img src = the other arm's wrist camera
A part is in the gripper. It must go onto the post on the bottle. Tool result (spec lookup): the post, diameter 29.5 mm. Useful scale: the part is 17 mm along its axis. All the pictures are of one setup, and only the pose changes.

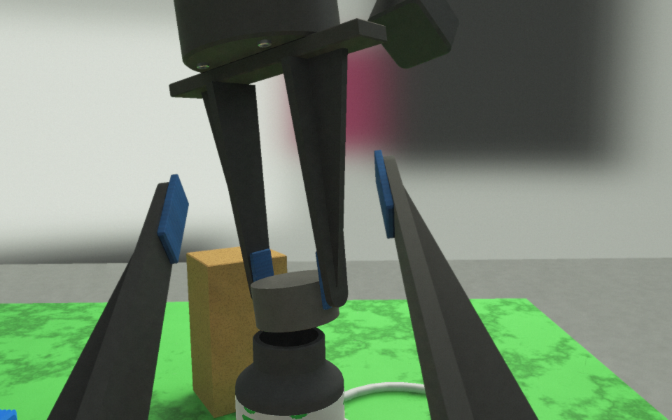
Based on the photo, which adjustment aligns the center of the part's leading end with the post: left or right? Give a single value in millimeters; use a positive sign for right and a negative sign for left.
-3.9
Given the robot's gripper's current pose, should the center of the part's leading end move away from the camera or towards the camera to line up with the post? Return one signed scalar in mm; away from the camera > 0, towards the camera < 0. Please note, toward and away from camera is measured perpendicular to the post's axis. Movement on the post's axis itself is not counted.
-0.8
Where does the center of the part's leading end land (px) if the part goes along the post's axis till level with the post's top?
[298, 334]

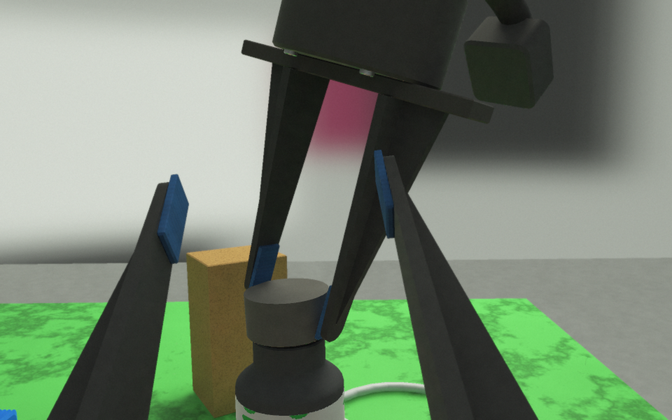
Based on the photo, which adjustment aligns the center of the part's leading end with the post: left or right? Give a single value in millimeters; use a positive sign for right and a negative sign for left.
-0.1
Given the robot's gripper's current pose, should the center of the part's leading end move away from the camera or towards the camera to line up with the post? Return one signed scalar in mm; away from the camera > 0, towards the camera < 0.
0.0
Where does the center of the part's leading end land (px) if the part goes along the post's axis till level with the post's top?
[289, 335]
